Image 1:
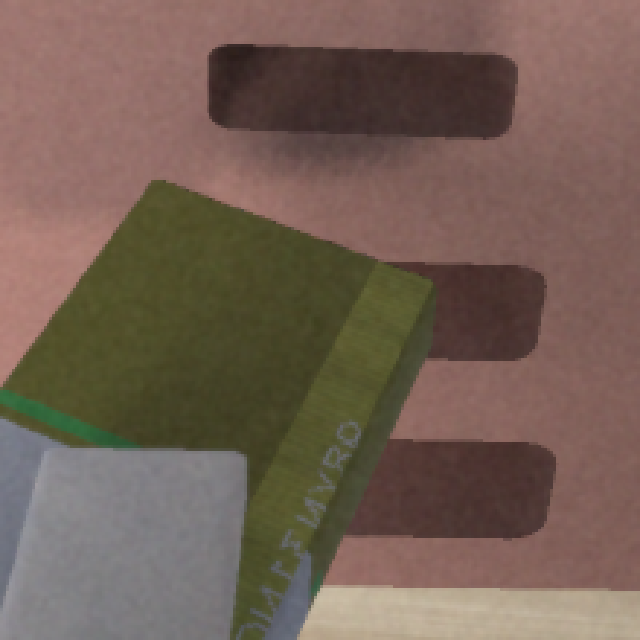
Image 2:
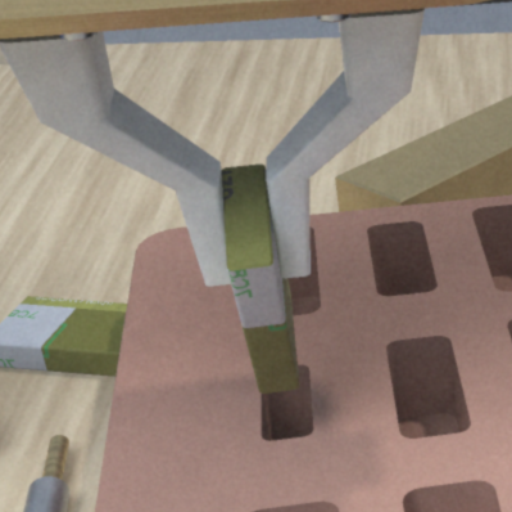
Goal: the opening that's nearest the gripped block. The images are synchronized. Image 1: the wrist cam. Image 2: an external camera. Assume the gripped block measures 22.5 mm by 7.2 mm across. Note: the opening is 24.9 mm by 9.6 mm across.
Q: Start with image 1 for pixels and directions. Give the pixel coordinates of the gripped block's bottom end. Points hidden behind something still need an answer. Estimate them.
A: (291, 258)
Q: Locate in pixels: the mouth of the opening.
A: (362, 92)
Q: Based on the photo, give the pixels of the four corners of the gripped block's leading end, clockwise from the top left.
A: (152, 172), (440, 278), (433, 347), (154, 240)
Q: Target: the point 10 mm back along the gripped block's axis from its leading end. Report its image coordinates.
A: (222, 376)
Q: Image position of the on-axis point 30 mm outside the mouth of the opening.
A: (337, 448)
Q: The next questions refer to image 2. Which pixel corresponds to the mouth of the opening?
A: (286, 401)
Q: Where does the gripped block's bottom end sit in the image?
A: (275, 342)
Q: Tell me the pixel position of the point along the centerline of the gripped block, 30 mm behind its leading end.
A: (251, 235)
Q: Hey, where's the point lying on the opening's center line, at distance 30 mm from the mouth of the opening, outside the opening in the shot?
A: (264, 265)
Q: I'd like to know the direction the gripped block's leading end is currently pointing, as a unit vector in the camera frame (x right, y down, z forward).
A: [-0.05, 0.58, 0.81]
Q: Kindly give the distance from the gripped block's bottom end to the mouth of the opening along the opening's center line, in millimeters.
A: 16.0 mm
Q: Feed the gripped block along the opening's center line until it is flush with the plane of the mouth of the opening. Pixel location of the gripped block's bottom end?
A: (286, 413)
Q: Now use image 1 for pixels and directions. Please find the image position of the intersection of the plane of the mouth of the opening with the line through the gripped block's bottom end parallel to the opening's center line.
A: (310, 90)
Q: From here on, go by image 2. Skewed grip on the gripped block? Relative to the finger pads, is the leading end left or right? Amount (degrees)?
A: Right, 1°
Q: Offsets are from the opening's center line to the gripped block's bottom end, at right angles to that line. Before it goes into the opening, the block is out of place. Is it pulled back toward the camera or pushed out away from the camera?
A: Pulled back
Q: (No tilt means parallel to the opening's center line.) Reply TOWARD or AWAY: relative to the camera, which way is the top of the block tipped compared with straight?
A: TOWARD
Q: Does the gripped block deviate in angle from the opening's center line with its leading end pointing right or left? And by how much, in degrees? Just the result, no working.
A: Right, 2°
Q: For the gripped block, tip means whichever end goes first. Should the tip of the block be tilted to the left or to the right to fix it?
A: The tip should be tilted to the left.
